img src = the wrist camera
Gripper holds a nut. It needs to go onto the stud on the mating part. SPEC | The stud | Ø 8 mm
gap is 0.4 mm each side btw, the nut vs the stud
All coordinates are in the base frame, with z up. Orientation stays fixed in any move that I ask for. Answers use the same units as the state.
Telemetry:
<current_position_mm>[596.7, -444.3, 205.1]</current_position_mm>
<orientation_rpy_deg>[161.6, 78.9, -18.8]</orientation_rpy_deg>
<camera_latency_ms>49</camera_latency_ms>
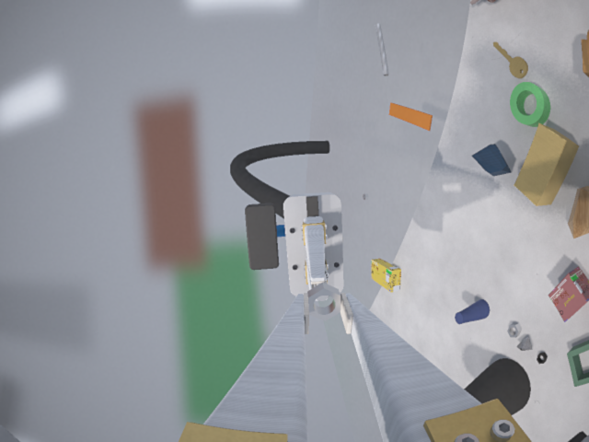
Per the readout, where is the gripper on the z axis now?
205.1 mm
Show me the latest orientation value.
[161.6, 78.9, -18.8]
